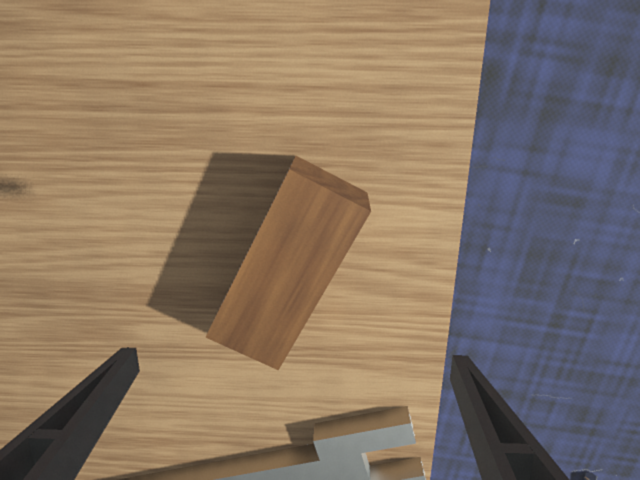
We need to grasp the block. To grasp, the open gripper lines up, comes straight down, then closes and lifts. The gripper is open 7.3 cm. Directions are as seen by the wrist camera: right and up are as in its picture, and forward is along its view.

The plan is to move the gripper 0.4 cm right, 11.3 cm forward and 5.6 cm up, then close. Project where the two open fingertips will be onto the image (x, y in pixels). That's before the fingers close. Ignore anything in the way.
[237, 180] and [393, 182]

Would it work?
No.

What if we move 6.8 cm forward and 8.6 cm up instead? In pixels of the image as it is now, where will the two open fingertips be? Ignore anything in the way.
[206, 86] and [401, 87]

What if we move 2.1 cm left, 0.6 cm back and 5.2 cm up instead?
[36, 132] and [363, 135]
